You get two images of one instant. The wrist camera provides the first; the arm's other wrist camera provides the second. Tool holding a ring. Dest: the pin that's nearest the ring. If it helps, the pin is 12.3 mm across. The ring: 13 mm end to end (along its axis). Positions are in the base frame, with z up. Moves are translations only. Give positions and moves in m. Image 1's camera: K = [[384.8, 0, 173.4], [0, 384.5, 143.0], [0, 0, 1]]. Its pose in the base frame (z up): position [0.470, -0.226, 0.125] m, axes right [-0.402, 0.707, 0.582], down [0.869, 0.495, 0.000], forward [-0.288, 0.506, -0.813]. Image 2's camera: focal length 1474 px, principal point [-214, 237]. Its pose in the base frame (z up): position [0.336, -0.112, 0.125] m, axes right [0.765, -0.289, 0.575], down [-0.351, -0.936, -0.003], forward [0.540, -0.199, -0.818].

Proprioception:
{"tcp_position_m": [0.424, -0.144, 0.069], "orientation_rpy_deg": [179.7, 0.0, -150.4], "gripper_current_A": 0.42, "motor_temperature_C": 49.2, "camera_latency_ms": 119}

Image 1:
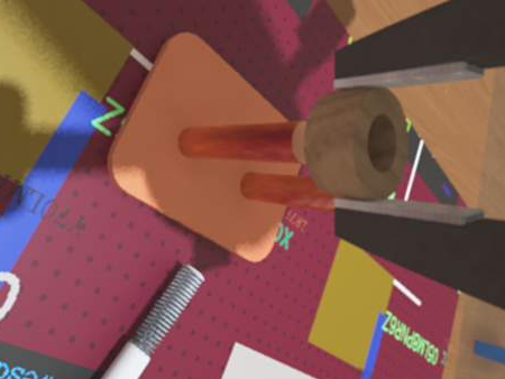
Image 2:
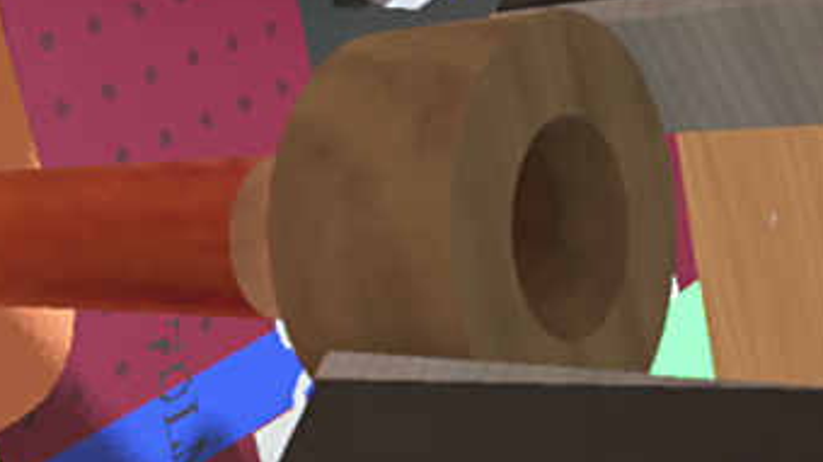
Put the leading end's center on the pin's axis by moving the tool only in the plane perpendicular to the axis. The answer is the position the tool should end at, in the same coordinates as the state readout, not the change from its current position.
[0.424, -0.144, 0.069]
